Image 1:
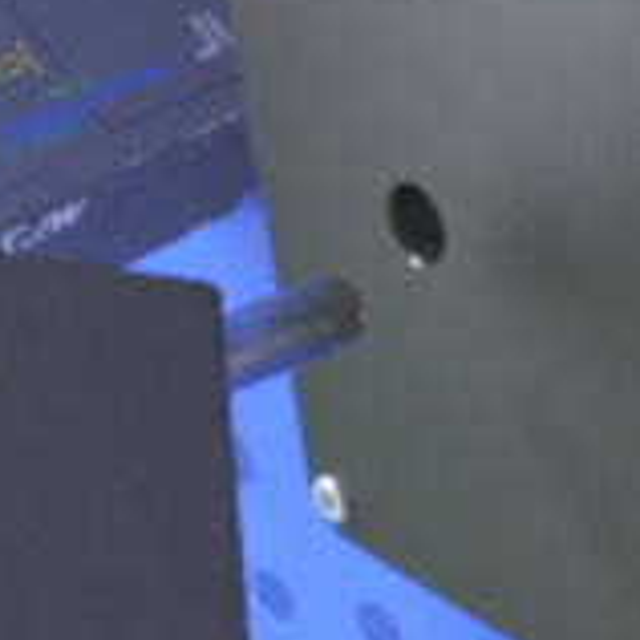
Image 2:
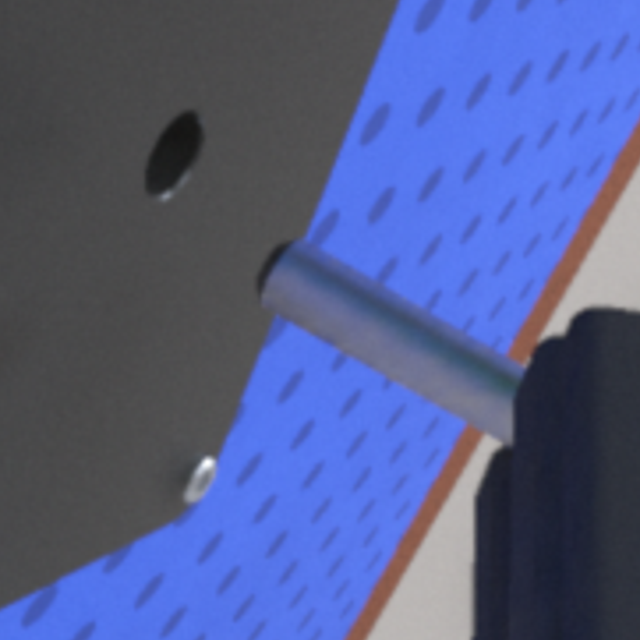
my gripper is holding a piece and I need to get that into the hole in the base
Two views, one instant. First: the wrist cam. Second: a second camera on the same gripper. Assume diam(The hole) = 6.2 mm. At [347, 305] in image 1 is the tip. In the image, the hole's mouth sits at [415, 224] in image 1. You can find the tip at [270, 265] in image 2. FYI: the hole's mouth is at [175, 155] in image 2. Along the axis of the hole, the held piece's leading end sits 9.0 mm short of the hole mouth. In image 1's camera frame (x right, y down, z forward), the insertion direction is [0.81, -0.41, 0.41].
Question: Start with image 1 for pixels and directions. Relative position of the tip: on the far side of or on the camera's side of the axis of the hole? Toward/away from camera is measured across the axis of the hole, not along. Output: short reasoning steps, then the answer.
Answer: Image 1: tip at [347, 305], hole at [415, 224]
Image 2: tip at [270, 265], hole at [175, 155]
Let g be the gap along the axis, d the offset away from image 1's camera, and s the offset downward in image 1
s ≈ 3.2 mm
In image 1 it looks 6.5 mm out along the axis: 0.83 g + 0.55 d - 0.01 s = 6.5
In image 2 it looks 7.8 mm out along the axis: 0.92 g - 0.28 d - 0.29 s = 7.8
Solving: g = 9.0 mm, d = -1.7 mm
Answer: Camera's side
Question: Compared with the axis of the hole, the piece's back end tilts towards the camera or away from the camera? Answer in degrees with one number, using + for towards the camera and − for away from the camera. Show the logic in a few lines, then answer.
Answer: Tip at [347, 305]
10 mm back along its center line: [235, 350]
If it were straight, that would be at [230, 359]
The difference has a component of 7.4 px towards the camera
At about 6.67 px/mm, that's 7.4 / 6.67 = 1.1 mm
Its back end leans asin(1.1 / 10) = 6° that way, so its tip points away from the camera
Answer: 6
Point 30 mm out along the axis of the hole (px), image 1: [61, 383]
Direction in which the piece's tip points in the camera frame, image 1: [0.78, -0.36, 0.52]
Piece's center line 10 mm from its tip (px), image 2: [407, 344]
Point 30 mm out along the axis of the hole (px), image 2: [584, 368]
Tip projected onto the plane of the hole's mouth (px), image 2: [144, 200]
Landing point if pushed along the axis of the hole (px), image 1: [446, 260]
